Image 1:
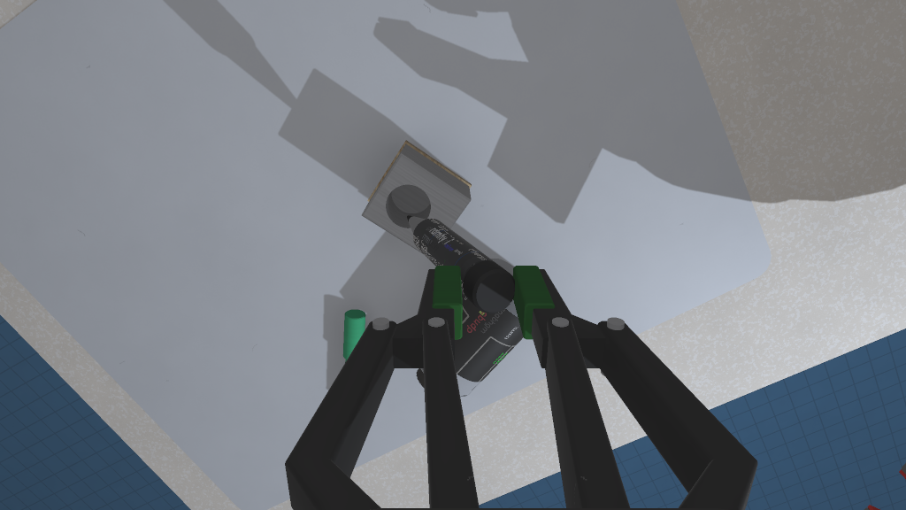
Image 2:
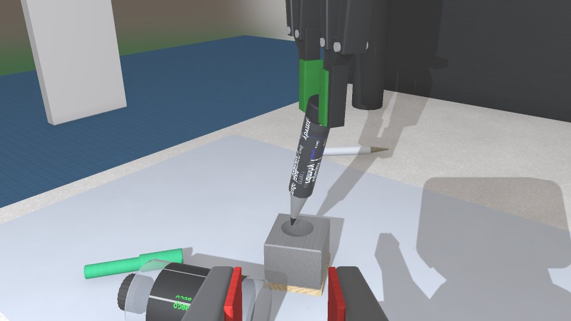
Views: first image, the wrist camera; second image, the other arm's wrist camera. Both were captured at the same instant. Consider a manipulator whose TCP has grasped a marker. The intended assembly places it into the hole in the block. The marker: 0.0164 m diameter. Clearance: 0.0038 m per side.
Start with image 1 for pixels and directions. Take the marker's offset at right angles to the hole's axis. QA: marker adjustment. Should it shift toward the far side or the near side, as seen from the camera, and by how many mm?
Near side, 4.2 mm

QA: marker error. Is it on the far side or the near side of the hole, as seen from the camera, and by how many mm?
Far side, 4.2 mm

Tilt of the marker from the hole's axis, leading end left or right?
Left

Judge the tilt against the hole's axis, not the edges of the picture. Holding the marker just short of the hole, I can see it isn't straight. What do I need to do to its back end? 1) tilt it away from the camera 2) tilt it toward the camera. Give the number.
1

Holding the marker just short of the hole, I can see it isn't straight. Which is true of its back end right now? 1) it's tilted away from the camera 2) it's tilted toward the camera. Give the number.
2
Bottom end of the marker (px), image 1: (408, 216)
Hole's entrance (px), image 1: (408, 206)
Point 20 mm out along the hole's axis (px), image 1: (405, 217)
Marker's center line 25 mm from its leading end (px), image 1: (422, 229)
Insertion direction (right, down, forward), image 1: [0.00, -0.36, 0.93]
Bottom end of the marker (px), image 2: (291, 224)
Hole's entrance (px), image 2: (297, 227)
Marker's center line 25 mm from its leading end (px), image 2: (297, 201)
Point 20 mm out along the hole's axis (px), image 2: (297, 203)
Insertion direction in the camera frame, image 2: [0.01, 0.92, 0.39]
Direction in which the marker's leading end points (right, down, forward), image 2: [-0.15, 0.74, 0.65]
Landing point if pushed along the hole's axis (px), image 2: (291, 229)
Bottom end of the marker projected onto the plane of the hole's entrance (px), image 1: (408, 214)

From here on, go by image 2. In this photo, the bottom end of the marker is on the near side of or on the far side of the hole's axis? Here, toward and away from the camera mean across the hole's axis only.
Near side

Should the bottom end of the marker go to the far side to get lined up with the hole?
Yes
